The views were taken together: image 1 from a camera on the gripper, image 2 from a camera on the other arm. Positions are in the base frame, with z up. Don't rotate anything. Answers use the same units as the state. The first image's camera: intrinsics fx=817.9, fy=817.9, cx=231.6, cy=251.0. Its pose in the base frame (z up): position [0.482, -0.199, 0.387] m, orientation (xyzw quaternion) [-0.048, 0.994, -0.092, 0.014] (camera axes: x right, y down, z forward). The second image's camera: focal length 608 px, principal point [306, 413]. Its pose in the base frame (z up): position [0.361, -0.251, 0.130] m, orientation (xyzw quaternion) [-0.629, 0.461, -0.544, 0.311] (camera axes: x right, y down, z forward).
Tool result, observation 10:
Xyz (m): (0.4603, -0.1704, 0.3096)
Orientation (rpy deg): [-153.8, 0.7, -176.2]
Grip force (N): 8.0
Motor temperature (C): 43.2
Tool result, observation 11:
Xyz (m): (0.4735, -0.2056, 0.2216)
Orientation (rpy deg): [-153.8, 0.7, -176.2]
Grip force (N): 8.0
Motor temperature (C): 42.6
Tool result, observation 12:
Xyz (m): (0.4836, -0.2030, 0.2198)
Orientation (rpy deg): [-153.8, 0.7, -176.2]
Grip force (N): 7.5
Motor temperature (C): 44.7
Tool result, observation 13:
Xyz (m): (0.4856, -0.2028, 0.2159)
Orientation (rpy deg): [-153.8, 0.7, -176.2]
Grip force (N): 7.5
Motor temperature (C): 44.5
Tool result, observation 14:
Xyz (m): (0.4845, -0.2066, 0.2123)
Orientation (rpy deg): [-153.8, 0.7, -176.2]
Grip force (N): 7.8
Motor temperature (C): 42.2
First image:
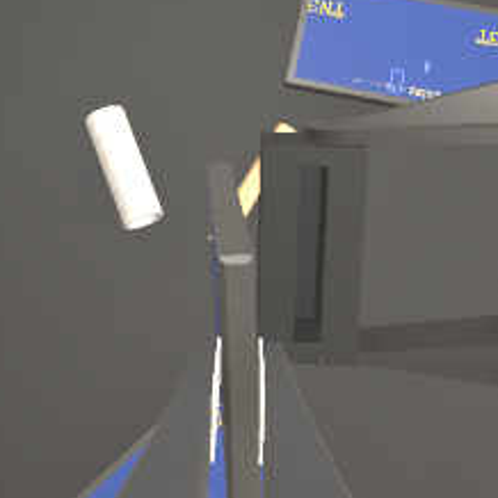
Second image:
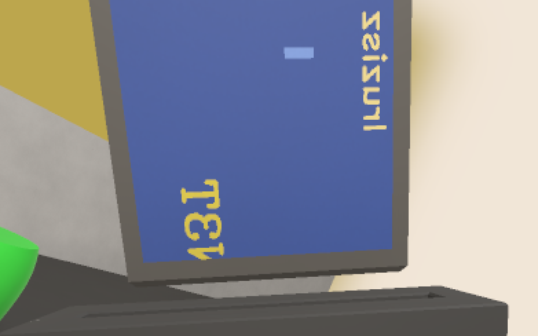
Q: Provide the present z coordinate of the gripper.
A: 0.2123
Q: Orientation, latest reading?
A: [-153.8, 0.7, -176.2]
